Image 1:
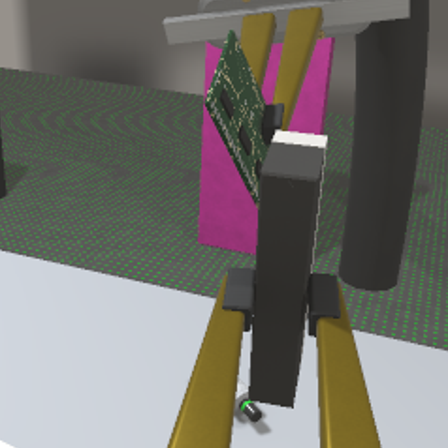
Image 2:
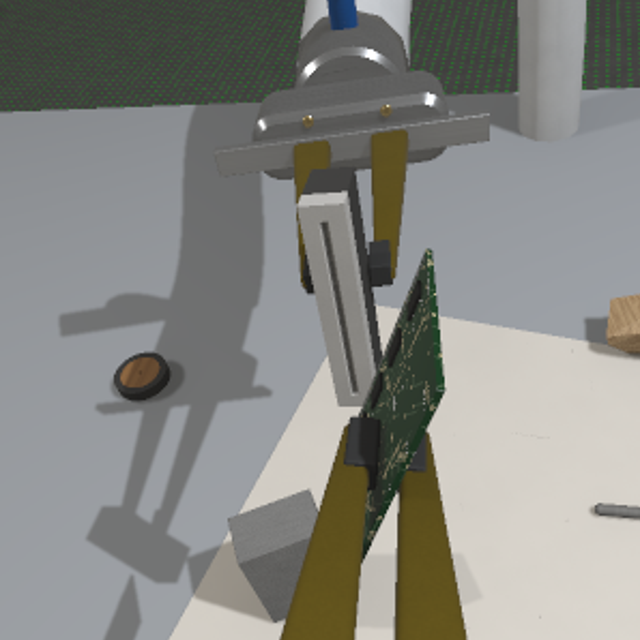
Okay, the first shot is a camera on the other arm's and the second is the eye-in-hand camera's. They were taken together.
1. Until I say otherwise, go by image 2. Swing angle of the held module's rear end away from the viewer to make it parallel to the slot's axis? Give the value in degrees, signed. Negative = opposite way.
7
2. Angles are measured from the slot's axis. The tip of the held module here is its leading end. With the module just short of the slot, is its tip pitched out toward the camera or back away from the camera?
Back away from the camera
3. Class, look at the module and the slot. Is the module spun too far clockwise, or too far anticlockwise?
clockwise
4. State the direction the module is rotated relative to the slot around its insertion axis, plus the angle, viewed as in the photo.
clockwise, 25°
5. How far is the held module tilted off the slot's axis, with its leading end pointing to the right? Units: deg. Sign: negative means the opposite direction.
-3
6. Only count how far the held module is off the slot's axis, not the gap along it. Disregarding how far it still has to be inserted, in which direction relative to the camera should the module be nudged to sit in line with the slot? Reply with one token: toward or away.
away
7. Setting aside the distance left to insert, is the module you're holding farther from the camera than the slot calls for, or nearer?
Nearer
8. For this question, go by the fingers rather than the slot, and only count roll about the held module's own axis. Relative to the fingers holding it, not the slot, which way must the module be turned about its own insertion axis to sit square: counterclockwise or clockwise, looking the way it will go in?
Counterclockwise
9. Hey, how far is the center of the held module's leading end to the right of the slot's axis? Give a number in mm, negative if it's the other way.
15
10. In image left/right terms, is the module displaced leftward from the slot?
No
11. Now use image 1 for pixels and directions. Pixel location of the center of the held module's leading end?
(249, 188)
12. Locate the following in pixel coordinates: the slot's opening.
(290, 253)
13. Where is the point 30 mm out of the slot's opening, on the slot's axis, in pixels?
(303, 202)
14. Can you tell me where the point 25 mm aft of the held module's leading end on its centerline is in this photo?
(256, 148)
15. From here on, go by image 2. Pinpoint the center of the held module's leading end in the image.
(387, 351)
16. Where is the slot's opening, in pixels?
(340, 316)
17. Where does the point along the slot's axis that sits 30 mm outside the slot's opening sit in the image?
(325, 381)
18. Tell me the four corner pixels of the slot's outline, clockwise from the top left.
(320, 226), (327, 225), (357, 392), (352, 392)
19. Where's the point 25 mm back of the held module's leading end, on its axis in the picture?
(386, 407)
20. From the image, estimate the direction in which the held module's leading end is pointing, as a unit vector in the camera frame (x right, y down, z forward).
[0.06, -0.56, 0.82]
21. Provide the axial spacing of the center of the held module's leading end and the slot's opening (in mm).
25
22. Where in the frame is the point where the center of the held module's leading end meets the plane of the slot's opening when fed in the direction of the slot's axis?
(394, 299)
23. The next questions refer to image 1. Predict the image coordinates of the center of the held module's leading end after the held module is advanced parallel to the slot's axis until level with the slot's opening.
(232, 228)
